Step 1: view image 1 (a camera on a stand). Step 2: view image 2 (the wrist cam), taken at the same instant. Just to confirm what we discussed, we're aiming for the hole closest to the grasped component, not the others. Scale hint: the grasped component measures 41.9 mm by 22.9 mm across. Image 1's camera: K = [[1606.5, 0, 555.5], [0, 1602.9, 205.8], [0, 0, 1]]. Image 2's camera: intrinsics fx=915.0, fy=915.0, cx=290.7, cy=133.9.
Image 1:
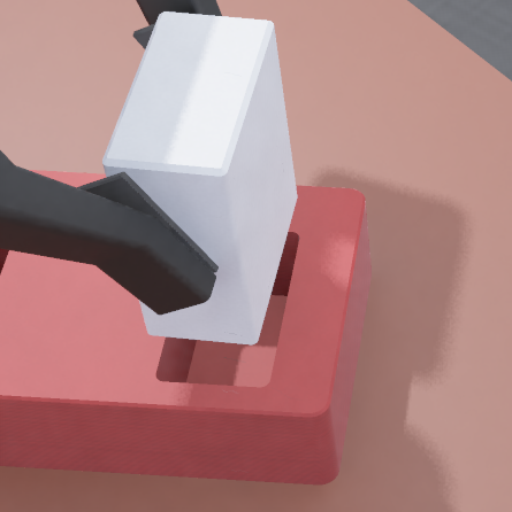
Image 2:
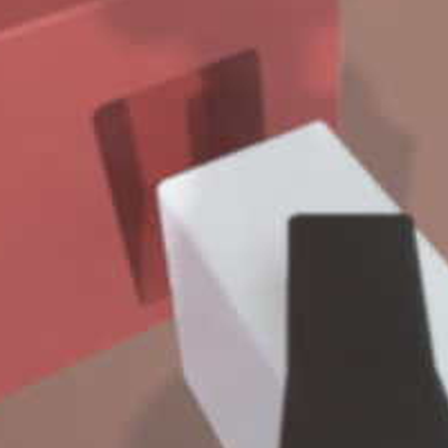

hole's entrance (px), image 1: (230, 303)
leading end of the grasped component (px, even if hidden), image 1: (225, 264)
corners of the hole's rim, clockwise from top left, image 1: (195, 226), (300, 232), (268, 387), (153, 381)
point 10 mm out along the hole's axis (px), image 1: (224, 274)
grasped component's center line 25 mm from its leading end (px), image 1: (210, 185)
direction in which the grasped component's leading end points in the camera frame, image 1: [-0.03, 0.66, 0.75]
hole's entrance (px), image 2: (194, 188)
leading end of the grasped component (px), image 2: (246, 255)
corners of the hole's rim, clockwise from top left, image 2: (88, 109), (258, 45), (274, 247), (140, 309)
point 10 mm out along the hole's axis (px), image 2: (225, 233)
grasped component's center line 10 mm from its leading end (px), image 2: (281, 307)
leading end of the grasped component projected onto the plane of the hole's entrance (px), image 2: (200, 188)
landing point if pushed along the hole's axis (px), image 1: (233, 306)
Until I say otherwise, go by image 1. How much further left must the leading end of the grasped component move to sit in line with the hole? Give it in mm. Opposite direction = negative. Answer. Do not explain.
1
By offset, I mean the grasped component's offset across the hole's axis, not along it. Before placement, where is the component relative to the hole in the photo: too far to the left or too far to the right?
It's too far to the right.
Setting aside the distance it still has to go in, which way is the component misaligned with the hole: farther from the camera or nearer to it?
Nearer
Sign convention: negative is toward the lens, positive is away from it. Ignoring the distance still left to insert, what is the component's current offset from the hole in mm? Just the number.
-1
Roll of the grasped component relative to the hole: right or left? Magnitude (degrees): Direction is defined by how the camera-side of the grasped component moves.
3° left
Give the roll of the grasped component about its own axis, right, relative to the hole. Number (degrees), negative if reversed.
-3
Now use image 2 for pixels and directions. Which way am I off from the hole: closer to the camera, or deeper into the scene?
Deeper into the scene.
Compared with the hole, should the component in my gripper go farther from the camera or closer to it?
It should go closer to the camera.
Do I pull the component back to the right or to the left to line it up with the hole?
left
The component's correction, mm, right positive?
-1 mm
